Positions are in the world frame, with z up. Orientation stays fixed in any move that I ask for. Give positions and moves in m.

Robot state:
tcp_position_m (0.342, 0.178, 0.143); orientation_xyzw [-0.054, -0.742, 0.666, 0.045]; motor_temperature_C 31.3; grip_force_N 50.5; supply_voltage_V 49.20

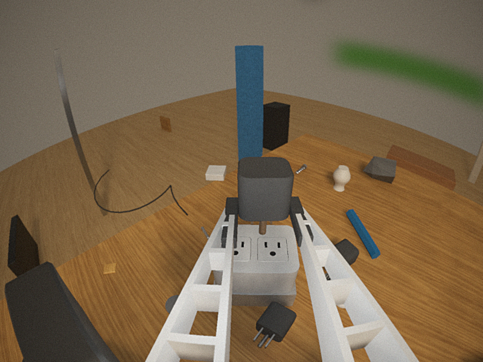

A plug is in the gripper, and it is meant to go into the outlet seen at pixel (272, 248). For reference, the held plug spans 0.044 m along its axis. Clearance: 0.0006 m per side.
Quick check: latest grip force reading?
50.5 N

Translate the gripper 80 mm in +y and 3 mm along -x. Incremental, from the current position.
(-0.003, 0.080, 0.000)
